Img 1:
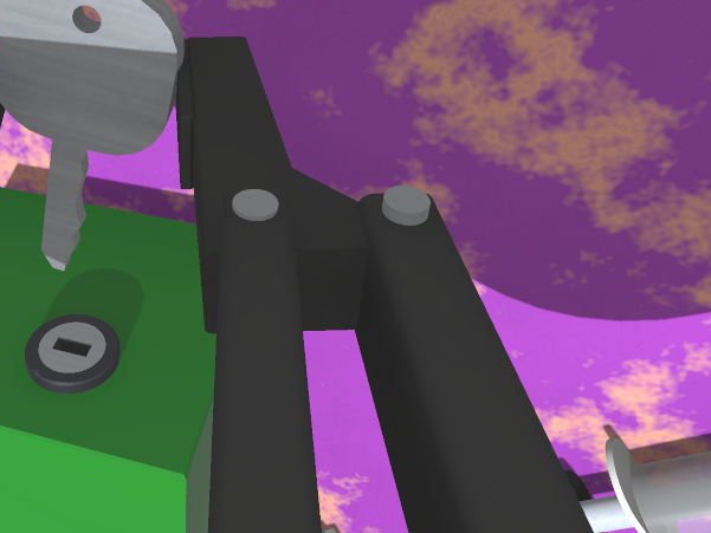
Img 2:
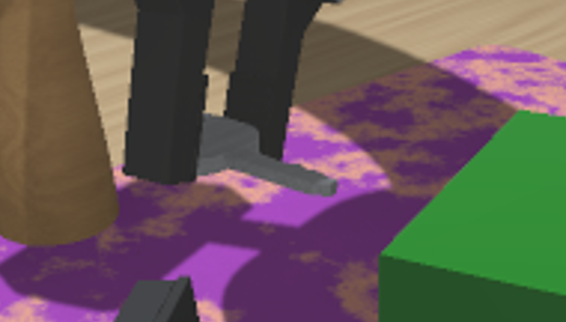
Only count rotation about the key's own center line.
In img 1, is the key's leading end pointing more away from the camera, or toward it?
away
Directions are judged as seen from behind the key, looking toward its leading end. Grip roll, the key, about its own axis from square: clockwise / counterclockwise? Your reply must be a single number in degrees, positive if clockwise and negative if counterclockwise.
16.5
